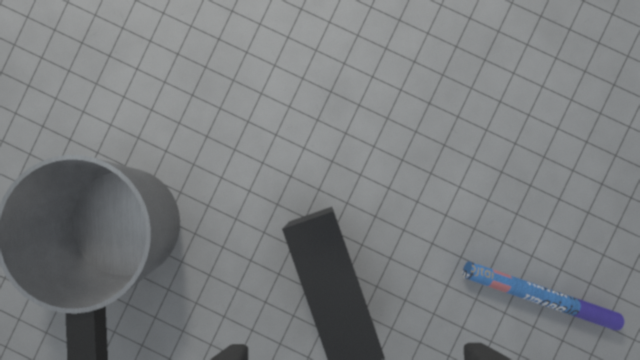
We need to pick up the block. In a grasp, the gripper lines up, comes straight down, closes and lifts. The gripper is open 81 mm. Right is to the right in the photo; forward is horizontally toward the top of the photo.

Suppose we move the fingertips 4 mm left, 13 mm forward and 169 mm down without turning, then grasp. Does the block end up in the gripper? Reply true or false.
true
